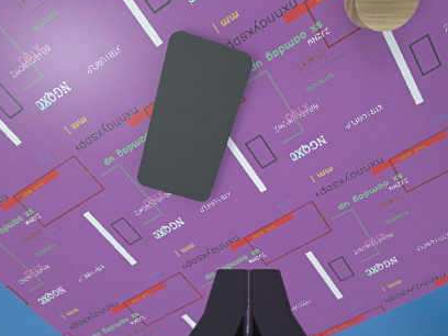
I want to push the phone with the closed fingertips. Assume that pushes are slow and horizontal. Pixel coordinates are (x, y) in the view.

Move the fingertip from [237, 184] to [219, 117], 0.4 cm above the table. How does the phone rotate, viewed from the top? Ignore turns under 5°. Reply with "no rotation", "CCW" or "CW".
CCW
